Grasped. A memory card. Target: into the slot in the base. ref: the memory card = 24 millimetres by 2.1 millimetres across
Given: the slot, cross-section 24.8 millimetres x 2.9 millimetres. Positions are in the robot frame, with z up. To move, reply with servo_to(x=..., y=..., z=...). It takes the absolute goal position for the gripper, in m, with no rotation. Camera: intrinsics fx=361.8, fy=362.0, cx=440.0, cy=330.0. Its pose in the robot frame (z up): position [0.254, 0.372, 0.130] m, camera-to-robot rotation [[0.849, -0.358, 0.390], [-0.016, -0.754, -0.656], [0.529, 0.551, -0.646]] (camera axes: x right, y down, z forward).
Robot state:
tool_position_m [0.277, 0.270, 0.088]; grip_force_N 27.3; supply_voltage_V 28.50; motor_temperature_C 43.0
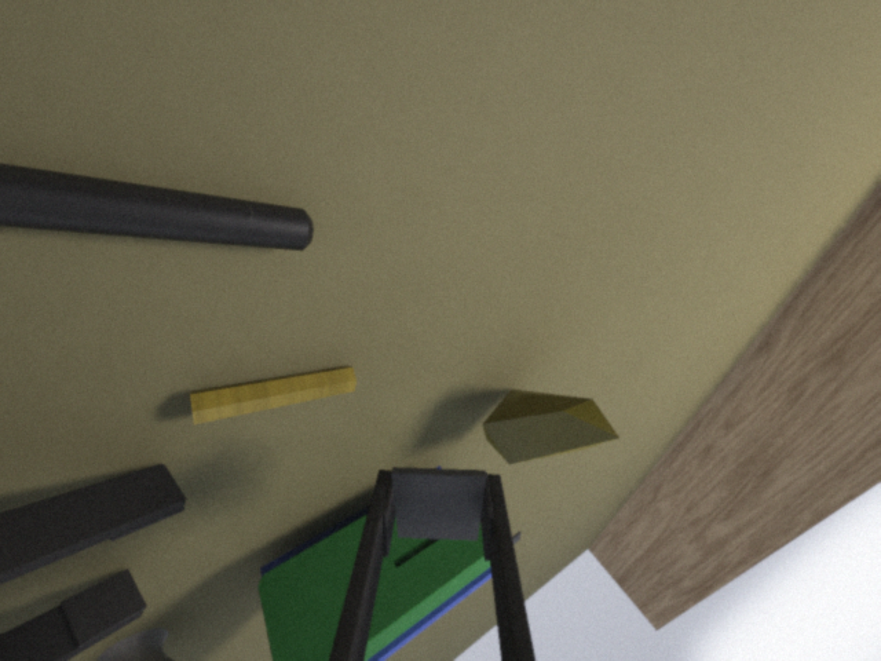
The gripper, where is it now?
[0.277, 0.270, 0.088]
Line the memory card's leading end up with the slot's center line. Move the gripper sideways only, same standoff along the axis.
servo_to(x=0.278, y=0.270, z=0.074)
